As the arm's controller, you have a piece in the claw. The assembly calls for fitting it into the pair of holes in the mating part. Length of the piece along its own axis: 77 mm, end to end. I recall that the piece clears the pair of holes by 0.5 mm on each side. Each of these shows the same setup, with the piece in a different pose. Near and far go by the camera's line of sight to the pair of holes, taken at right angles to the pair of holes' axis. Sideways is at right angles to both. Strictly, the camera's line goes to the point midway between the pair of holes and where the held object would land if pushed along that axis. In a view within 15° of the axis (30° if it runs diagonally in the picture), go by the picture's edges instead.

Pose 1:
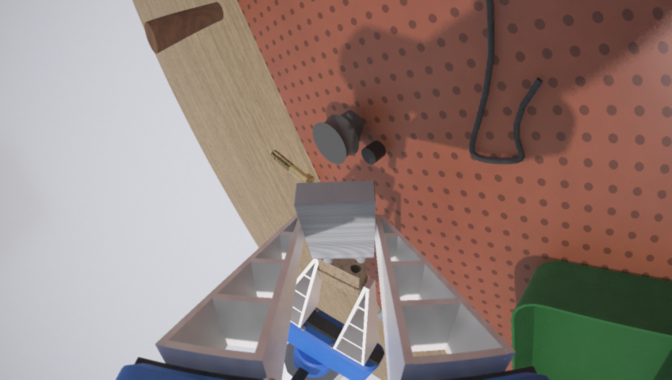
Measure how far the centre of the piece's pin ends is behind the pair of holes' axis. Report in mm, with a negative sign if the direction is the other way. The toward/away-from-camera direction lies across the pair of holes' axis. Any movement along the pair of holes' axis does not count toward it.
-3.1
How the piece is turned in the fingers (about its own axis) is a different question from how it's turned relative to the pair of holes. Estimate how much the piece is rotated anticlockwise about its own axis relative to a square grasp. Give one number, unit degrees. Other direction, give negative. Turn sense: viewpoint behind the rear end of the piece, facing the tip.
0
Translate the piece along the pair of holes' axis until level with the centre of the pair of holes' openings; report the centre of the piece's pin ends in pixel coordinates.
(344, 265)
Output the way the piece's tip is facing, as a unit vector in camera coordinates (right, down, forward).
[0.09, 0.60, 0.80]

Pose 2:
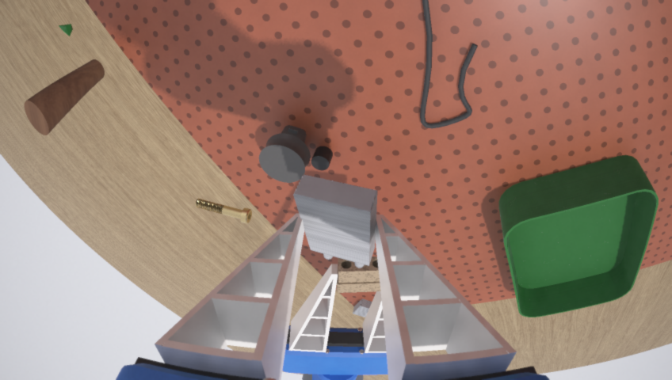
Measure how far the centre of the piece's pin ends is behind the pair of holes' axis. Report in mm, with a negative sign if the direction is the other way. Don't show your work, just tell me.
-3.4
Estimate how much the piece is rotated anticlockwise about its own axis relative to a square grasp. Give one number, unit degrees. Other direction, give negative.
-17
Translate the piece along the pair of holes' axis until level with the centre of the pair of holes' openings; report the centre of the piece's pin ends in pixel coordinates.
(343, 266)
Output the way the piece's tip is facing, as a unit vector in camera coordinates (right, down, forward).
[0.08, 0.60, 0.80]

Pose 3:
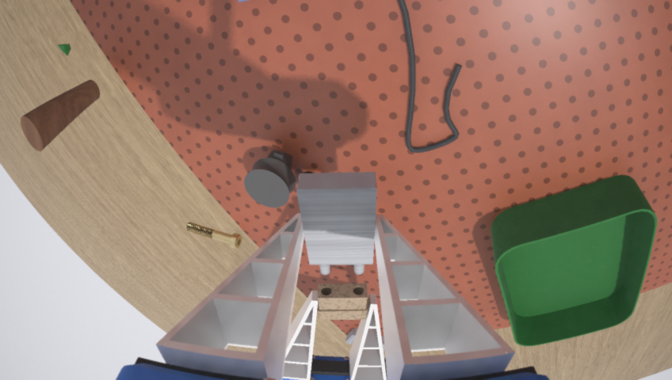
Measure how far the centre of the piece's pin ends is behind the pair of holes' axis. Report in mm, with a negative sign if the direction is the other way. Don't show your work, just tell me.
5.8
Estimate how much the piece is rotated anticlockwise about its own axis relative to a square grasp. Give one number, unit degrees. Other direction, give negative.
0
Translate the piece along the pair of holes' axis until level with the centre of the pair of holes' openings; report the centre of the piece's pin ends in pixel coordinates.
(342, 283)
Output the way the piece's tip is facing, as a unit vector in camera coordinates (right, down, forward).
[0.05, 0.76, 0.65]

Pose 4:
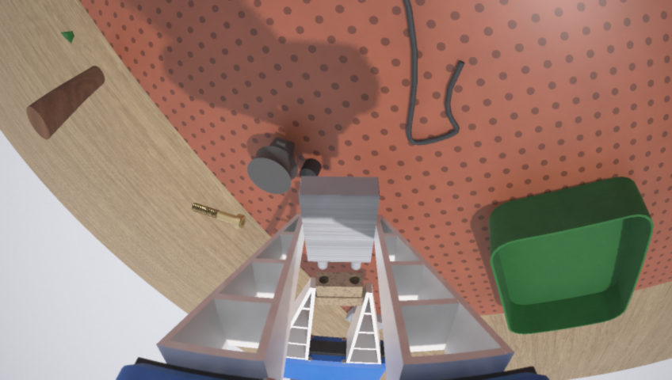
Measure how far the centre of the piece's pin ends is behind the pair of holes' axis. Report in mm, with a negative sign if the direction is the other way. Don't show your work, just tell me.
0.0
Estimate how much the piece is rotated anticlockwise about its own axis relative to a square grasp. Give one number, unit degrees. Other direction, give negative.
0
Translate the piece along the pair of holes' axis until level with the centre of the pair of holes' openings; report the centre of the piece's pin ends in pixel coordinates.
(339, 279)
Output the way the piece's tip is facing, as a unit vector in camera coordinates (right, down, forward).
[0.01, 0.69, 0.73]

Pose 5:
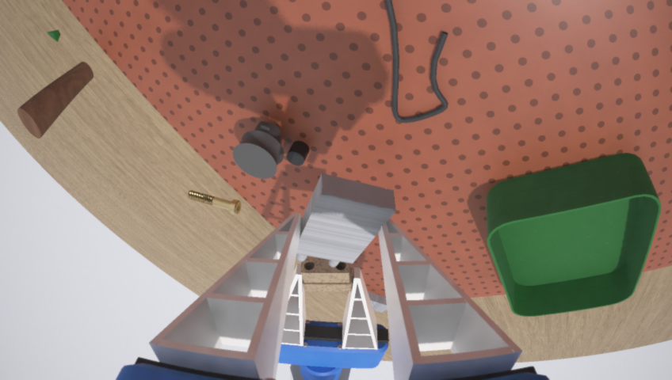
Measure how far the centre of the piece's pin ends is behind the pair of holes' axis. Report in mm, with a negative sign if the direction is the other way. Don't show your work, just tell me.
-0.4
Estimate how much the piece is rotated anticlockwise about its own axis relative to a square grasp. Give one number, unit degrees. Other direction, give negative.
0
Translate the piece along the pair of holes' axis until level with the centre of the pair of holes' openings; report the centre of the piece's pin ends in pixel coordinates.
(318, 267)
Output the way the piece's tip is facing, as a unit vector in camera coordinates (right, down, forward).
[-0.32, 0.60, 0.74]

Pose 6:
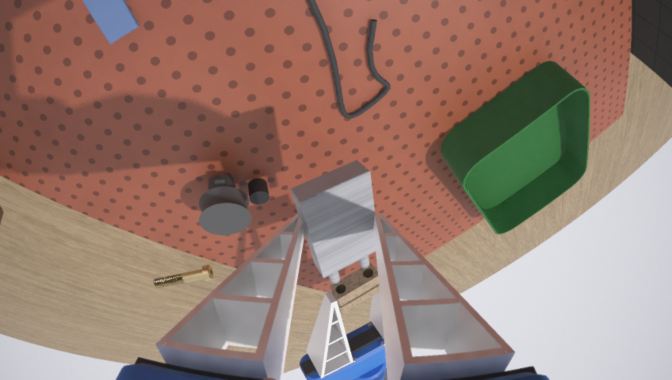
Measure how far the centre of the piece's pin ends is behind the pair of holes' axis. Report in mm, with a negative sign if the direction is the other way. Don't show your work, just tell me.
1.1
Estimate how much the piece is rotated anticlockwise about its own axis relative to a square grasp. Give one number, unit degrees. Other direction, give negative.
29
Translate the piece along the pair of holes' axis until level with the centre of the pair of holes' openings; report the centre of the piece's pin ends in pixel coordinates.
(351, 279)
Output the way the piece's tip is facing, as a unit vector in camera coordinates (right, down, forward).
[0.16, 0.77, 0.62]

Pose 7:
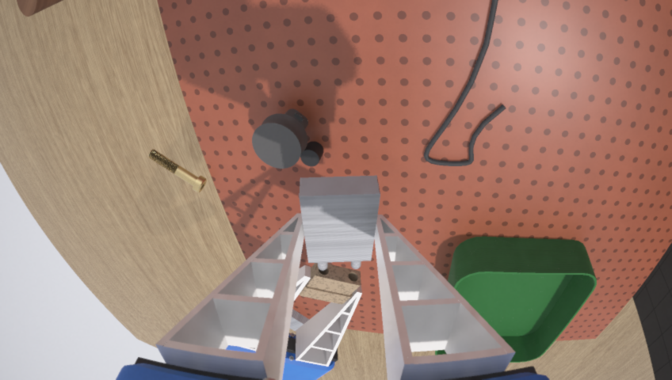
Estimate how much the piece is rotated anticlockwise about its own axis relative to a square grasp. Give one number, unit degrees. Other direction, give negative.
3
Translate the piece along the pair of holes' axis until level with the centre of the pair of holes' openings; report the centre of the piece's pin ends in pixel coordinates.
(335, 270)
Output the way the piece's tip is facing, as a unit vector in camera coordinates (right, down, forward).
[0.01, 0.69, 0.73]
